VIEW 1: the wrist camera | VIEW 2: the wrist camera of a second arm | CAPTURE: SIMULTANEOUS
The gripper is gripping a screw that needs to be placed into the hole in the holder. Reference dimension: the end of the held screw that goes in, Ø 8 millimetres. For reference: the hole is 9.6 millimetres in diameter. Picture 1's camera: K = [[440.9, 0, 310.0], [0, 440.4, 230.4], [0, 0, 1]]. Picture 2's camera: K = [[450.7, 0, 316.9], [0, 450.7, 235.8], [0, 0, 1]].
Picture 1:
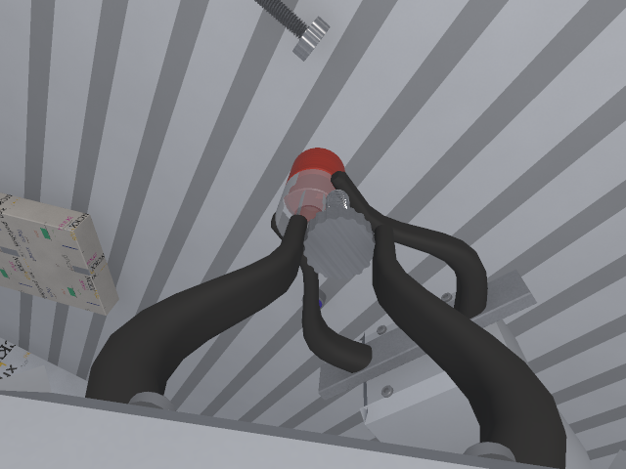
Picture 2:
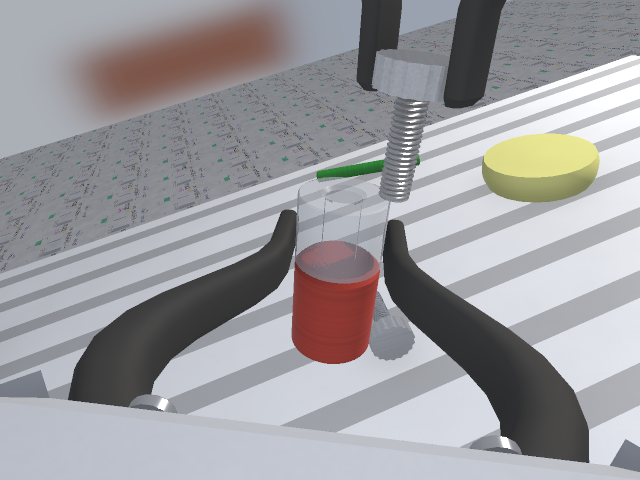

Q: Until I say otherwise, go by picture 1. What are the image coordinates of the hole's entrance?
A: [309, 220]

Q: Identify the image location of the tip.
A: [337, 200]

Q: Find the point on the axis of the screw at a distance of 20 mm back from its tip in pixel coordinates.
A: [338, 227]

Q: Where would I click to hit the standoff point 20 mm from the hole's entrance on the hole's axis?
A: [303, 249]

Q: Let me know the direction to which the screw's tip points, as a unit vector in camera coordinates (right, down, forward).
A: [0.04, -0.46, 0.89]

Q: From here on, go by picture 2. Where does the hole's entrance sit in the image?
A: [344, 193]

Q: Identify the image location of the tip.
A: [393, 196]

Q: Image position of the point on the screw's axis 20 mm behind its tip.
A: [408, 117]

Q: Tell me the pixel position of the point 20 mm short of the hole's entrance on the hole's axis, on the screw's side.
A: [352, 114]

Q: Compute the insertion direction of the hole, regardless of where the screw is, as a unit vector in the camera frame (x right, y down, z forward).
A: [-0.06, 0.87, 0.48]

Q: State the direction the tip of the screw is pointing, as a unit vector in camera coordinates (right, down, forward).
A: [-0.09, 0.86, 0.51]

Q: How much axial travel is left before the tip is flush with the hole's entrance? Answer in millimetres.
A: 0 mm

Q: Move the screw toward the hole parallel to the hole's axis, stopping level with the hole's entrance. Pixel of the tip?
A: [393, 197]

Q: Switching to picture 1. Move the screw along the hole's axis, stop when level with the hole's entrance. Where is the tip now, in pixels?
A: [337, 199]

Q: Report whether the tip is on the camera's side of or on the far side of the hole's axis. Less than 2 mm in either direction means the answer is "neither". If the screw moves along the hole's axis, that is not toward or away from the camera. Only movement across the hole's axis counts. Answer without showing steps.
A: Camera's side

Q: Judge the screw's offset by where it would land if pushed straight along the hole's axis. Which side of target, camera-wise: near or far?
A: Near.

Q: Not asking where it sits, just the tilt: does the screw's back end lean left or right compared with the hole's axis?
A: Right

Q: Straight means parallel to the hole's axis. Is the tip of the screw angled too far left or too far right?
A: Too far left

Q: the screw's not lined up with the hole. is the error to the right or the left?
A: to the right

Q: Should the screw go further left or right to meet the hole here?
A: left
